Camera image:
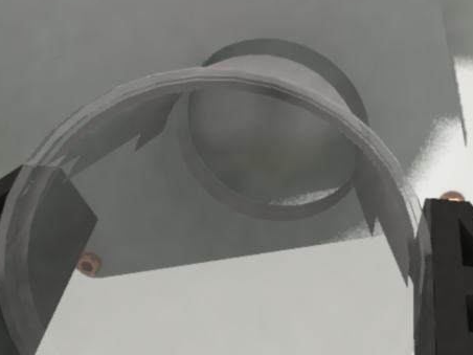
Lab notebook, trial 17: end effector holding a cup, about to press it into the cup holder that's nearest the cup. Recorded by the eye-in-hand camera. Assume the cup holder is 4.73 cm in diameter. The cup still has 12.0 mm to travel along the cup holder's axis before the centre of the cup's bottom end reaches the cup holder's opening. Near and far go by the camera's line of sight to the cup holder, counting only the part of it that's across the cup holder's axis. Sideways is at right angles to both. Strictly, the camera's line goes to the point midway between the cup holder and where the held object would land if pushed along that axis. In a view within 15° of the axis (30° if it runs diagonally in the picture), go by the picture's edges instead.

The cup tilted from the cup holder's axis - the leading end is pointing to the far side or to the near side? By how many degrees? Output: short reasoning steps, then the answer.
If it were straight, the cup would be seen about 29° from end-on
It's seen about 19° from end-on
Its rear end leans 29 - 19 = 10° to the near side, so its leading end points to the far side
=> Far side, 10 degrees
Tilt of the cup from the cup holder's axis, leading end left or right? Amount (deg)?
Left, 4 degrees
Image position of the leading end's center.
[259, 155]
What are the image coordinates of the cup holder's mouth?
[271, 135]
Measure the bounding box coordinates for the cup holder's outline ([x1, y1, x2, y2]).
[175, 38, 369, 221]
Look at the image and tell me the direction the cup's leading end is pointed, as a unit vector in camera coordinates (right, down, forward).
[-0.04, -0.20, 0.98]
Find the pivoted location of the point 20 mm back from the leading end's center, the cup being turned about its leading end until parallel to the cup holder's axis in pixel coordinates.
[233, 202]
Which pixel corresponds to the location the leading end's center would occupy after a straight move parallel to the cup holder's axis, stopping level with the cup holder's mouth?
[271, 133]
